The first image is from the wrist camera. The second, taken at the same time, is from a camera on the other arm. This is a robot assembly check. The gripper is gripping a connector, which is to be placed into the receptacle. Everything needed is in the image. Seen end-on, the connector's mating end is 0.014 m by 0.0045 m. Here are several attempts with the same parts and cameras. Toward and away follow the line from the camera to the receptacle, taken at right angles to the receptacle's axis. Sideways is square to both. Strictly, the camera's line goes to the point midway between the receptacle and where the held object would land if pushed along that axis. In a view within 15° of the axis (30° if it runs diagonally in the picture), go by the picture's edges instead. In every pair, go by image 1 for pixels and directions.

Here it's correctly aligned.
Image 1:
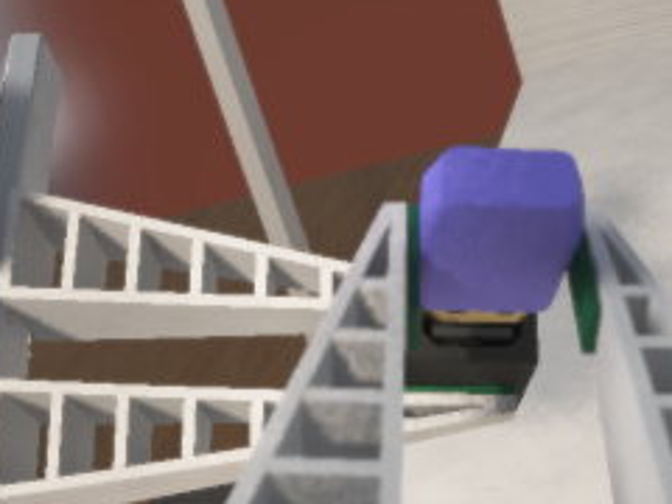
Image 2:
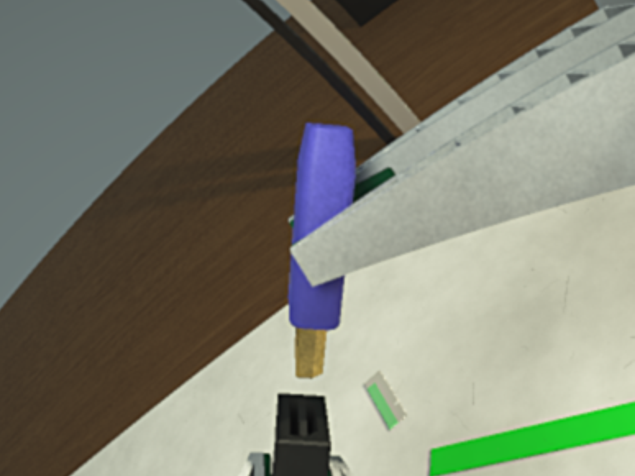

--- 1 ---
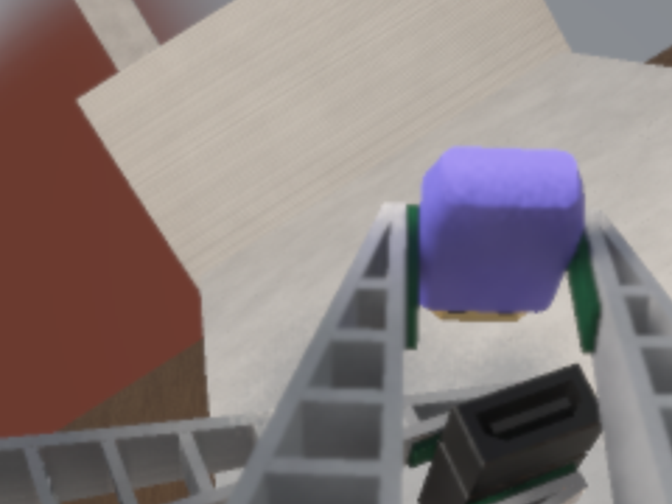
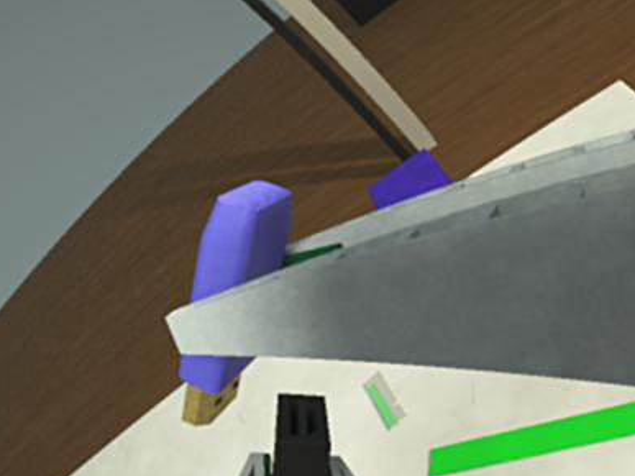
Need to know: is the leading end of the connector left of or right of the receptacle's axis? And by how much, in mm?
Left, 12 mm
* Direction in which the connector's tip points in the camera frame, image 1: [-0.04, 0.37, 0.93]
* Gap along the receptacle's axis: 1 mm

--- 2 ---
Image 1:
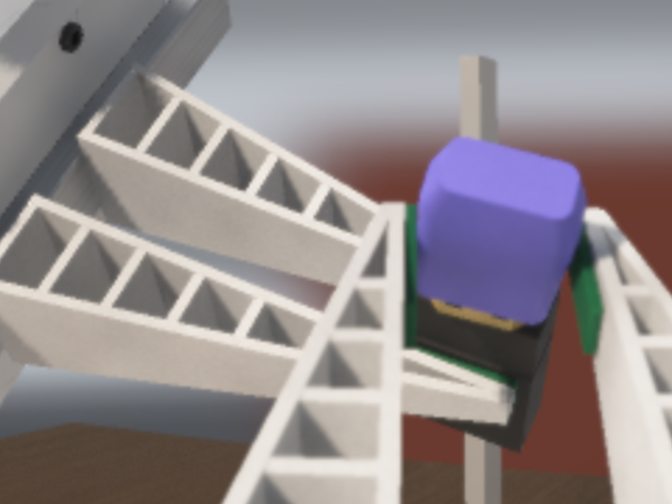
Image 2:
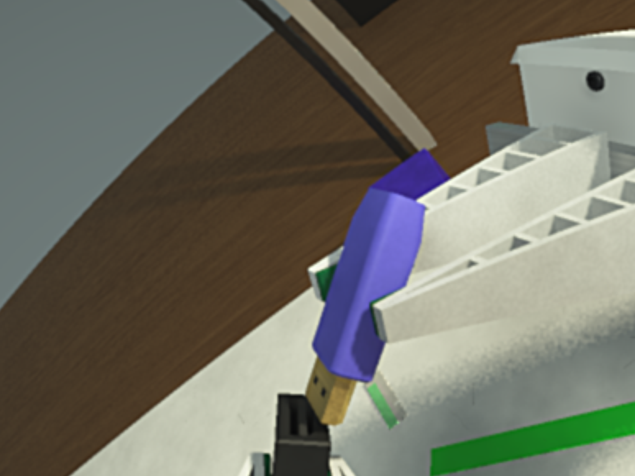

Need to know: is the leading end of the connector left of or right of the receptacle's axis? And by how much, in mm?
Left, 1 mm
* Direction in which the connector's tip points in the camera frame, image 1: [-0.04, 0.37, 0.93]
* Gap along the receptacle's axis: 1 mm

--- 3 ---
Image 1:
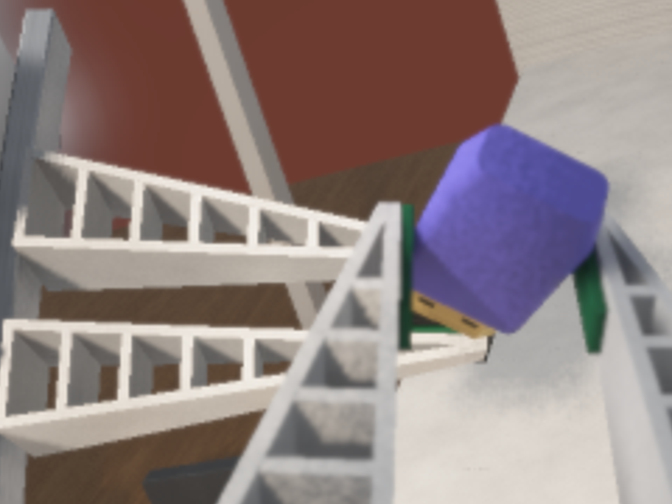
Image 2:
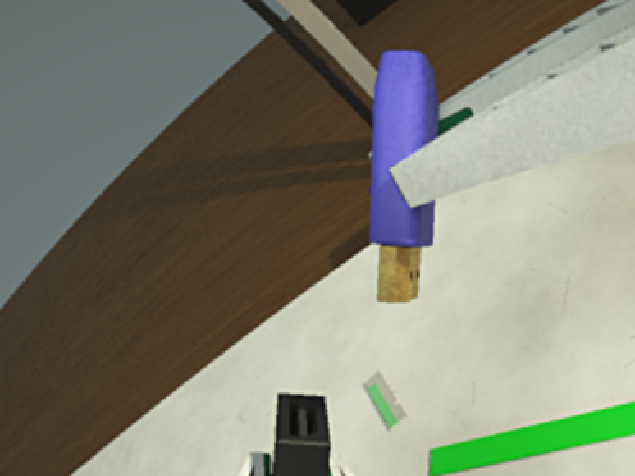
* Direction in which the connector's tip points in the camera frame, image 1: [-0.24, 0.39, 0.89]
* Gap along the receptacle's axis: 23 mm

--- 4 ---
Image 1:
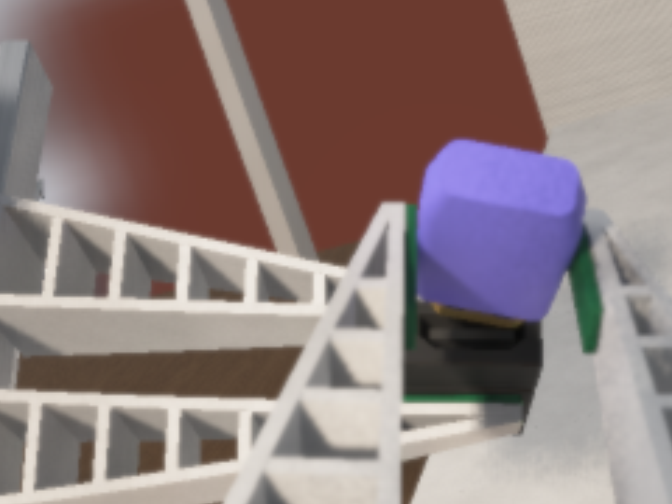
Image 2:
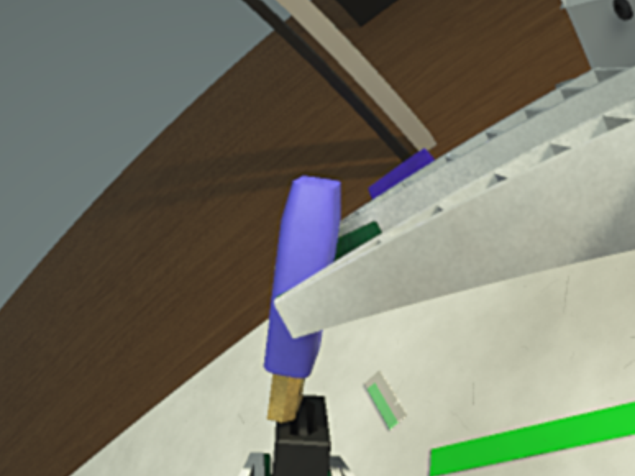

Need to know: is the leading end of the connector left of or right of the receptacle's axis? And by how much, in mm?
0 mm
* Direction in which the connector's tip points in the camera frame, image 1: [-0.04, 0.37, 0.93]
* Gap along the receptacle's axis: 1 mm

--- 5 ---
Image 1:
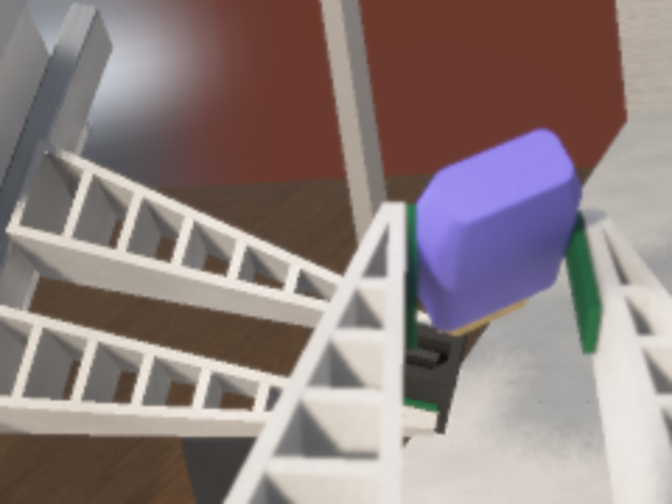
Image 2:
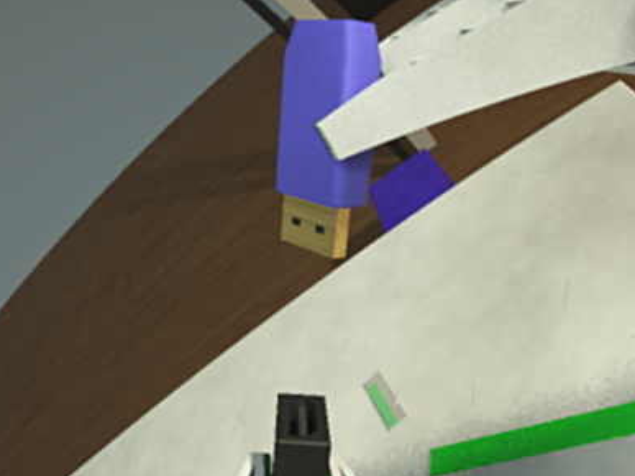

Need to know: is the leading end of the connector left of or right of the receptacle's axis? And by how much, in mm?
Right, 11 mm
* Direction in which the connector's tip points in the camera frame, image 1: [-0.01, 0.38, 0.93]
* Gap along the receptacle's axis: 28 mm
